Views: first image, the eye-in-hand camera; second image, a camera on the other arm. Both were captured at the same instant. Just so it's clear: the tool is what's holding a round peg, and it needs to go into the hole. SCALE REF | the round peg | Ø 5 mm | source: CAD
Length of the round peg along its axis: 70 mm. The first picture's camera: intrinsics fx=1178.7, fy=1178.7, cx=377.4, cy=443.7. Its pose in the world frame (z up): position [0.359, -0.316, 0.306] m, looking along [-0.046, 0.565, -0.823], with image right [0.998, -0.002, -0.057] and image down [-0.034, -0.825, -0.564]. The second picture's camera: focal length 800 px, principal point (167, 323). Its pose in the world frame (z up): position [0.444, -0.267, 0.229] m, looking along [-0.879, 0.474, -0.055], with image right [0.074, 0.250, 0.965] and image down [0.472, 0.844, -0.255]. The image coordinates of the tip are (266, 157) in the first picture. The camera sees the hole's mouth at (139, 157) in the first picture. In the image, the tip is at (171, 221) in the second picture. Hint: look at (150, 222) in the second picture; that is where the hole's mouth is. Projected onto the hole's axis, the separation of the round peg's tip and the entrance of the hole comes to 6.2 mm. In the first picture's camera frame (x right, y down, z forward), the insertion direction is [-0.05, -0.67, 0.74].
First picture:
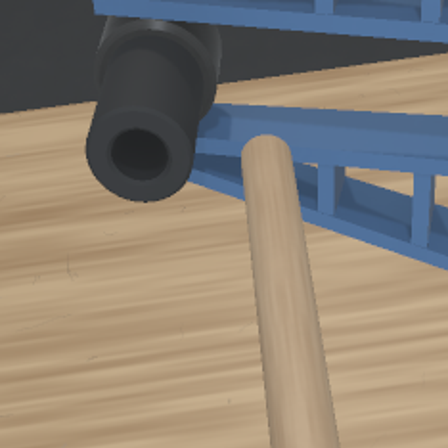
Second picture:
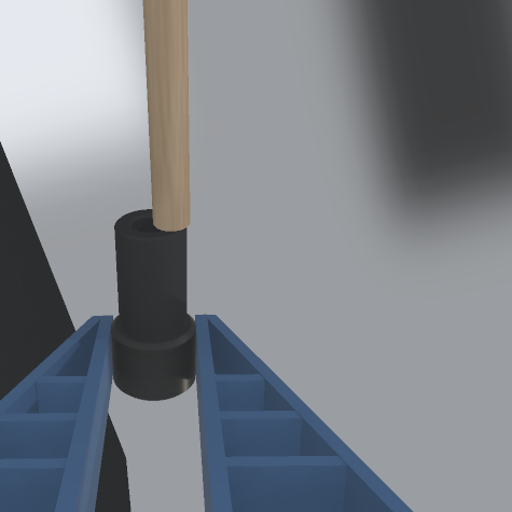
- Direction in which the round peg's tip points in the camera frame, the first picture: [-0.14, -0.67, 0.73]
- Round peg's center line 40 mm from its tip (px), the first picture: (302, 427)
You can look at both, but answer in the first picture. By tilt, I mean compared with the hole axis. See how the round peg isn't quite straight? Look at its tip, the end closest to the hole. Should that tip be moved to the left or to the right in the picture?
Right
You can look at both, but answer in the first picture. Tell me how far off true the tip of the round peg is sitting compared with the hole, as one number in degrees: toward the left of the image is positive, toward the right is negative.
5°
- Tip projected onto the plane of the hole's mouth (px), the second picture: (172, 263)
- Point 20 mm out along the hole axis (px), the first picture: (116, 263)
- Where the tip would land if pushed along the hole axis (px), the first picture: (267, 128)
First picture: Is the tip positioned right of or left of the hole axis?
Right
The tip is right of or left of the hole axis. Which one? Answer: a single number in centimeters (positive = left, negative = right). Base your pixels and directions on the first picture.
-1.3
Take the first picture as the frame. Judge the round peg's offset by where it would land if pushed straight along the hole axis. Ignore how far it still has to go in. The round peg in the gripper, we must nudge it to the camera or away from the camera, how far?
Away from the camera, 6 mm.
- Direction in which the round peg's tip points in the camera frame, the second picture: [0.03, 0.80, 0.60]
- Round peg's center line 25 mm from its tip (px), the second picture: (165, 31)
